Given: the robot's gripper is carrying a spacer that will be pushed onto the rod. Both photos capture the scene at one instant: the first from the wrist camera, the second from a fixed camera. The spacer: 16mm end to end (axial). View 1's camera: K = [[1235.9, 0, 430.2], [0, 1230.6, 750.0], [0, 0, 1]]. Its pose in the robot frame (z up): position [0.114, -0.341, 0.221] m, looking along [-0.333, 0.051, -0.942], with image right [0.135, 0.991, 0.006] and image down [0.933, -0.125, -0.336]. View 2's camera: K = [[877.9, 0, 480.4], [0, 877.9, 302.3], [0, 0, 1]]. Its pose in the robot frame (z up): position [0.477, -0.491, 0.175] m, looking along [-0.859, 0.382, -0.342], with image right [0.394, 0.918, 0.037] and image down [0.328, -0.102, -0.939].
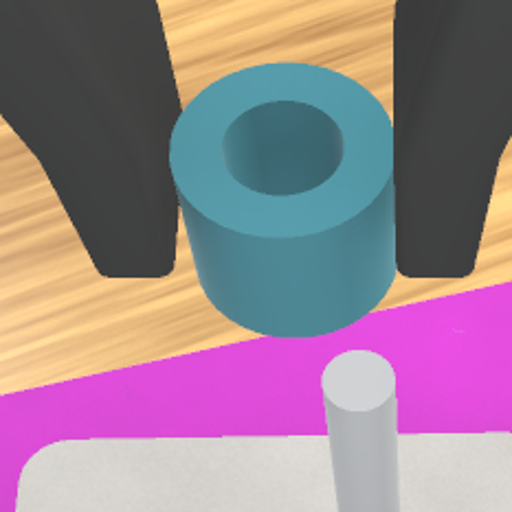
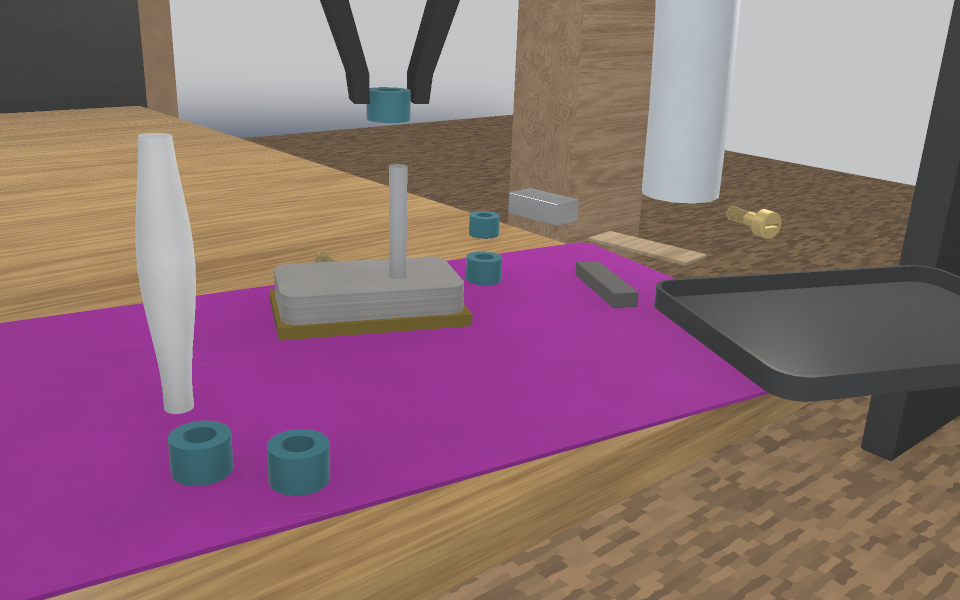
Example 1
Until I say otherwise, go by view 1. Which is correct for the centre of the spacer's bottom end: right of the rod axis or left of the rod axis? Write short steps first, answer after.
Leading end at [297, 256], rod at [358, 380]
Gap along the axis ≈ 26.1 mm
Pushed straight on, it lands at [315, 390]
Its miss has a component of 43.9 px left
Scale that way ≈ 7.23 px/mm
Offset = 43.9 / 7.23 = 6.1 mm
Final answer: Left

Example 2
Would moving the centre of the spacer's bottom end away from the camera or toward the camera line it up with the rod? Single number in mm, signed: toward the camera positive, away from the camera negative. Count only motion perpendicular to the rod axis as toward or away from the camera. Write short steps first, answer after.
View 1: leading end at [297, 256], rod at [358, 380]
View 2: leading end at [388, 119], rod at [398, 165]
Let g be the gap along the axis, d the offset away from view 1's camera, and s the offset to the right in view 1
s ≈ -6.1 mm
In view 1 it looks 14.6 mm out along the axis: 0.59 g + 0.8 d + 0.02 s = 14.6
In view 2 it looks 25.0 mm out along the axis: 0.98 g + 0.19 d + 0.06 s = 25.0
Solving: g = 26.0 mm, d = -0.8 mm
Final answer: -0.8
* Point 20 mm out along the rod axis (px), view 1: [350, 280]
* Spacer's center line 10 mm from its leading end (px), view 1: [288, 192]
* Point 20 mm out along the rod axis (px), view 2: [398, 130]
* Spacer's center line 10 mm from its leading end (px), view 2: [388, 101]
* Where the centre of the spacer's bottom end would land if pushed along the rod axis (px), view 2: [388, 166]
